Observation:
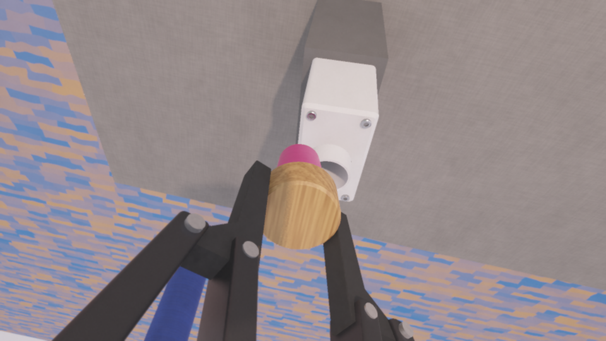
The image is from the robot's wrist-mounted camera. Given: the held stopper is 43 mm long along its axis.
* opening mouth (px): (327,176)
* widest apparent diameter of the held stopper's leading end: 41 px
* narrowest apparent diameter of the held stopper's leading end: 36 px
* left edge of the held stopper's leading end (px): (278,160)
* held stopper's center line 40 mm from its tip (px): (298,213)
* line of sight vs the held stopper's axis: 28 deg
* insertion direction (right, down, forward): [0.14, -0.69, 0.71]
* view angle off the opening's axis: 46 deg
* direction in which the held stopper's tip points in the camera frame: [0.01, -0.48, 0.88]
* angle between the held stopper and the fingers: 4 deg
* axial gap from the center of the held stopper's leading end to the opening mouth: 11.3 mm
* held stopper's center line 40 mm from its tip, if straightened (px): (285,233)
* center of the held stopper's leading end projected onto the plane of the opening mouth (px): (302,147)

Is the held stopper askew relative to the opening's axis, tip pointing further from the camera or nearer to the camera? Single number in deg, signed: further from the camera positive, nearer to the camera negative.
+16

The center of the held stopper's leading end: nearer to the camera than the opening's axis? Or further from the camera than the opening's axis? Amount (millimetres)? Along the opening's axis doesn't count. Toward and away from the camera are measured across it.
nearer, 17.9 mm

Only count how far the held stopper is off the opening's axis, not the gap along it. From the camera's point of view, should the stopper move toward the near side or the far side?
Toward the far side.

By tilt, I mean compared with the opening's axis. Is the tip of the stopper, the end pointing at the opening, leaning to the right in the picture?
No
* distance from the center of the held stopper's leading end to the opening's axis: 23.2 mm
